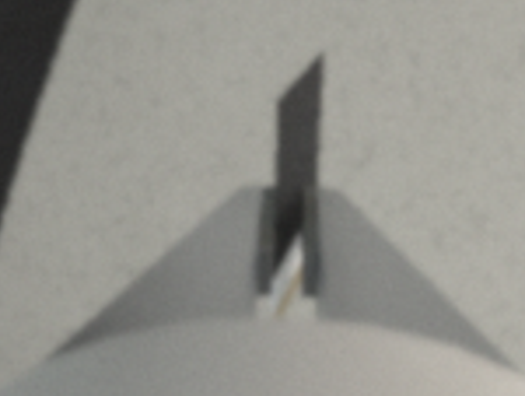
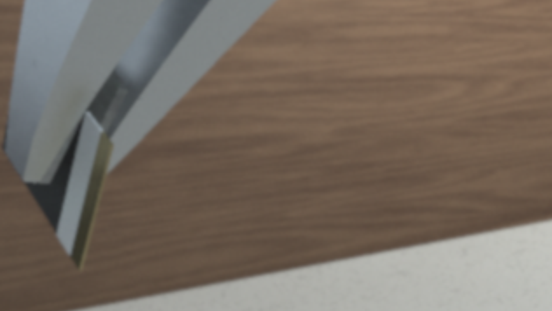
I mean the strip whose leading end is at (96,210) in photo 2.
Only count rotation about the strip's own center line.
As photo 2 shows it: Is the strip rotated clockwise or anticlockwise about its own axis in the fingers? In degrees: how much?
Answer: anticlockwise, 14°
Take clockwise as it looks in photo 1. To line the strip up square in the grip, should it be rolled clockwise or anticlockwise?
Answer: anticlockwise
